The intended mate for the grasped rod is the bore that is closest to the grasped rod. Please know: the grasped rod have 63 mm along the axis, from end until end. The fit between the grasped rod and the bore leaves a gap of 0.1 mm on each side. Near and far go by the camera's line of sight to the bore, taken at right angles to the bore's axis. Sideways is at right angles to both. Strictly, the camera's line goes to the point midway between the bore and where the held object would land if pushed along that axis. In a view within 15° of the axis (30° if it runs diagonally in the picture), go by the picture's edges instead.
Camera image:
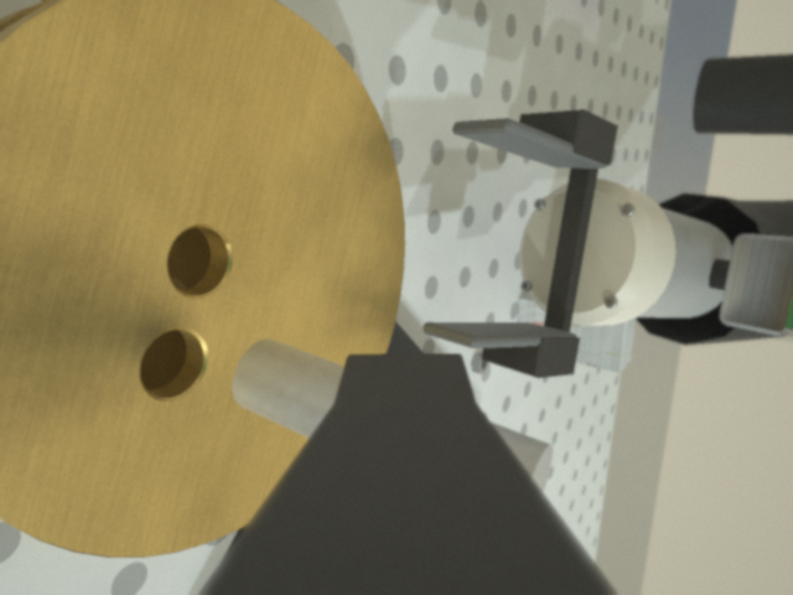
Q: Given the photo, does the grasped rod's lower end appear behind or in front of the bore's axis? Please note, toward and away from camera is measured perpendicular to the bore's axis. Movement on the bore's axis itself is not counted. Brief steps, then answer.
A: Tip at (259, 373), bore at (175, 364)
Gap along the axis ≈ 19.7 mm
Pushed straight in, it lands at (204, 352)
Its miss has a component of 21.5 px away from the viewer
Scale that way ≈ 3.53 px/mm
Offset = 21.5 / 3.53 = 6.1 mm
=> behind

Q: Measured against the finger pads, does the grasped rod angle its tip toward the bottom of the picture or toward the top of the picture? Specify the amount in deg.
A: up, 6°

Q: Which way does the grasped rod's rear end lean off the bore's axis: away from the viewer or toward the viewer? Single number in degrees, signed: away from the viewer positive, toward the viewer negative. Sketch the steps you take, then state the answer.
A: If it were straight, the grasped rod would be seen about 44° from end-on
It's seen about 53° from end-on
Its rear end leans 53 - 44 = 9° away from the viewer, so its tip points toward the viewer
=> 9

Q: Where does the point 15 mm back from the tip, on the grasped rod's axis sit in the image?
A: (313, 396)

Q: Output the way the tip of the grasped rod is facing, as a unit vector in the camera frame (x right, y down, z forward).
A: [-0.85, -0.25, 0.47]

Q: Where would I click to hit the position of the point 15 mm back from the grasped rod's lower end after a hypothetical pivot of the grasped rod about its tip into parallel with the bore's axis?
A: (308, 391)

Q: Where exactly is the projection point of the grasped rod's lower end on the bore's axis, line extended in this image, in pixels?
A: (229, 387)
